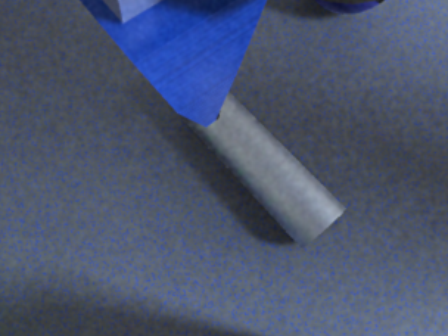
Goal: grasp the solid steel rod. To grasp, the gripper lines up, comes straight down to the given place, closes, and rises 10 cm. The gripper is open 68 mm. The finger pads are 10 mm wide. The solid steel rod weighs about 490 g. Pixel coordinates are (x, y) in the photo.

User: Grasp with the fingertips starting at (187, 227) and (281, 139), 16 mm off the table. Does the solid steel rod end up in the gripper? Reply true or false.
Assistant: true
